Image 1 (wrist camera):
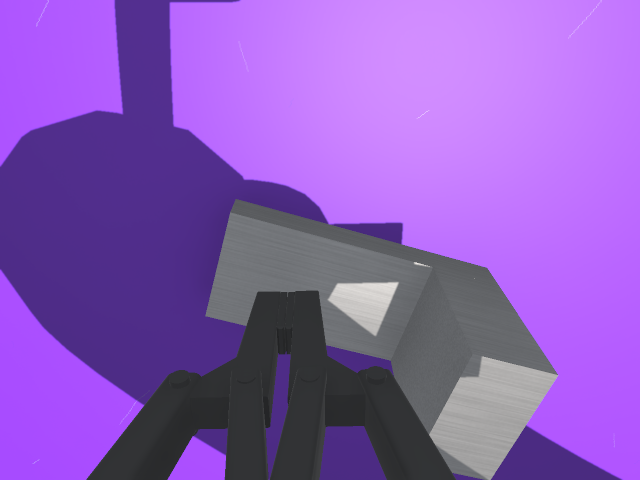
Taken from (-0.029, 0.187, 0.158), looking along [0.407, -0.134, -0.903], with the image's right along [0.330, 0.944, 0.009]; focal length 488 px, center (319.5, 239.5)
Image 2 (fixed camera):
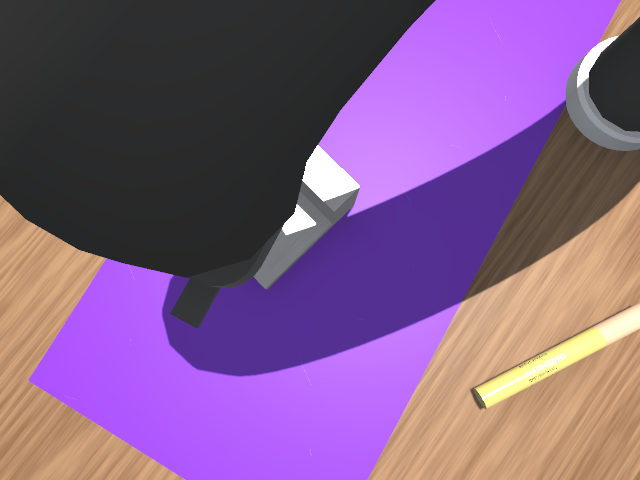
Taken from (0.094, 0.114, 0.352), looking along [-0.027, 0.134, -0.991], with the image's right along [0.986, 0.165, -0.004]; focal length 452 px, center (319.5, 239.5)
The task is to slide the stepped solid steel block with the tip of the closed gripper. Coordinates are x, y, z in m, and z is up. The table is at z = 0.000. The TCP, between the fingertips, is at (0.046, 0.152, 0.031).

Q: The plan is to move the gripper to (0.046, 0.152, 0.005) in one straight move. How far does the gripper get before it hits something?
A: About 0.019 m

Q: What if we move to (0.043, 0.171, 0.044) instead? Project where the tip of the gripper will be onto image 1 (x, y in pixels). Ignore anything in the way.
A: (348, 303)

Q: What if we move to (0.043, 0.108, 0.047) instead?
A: (142, 371)

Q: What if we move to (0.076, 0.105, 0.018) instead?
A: (199, 385)
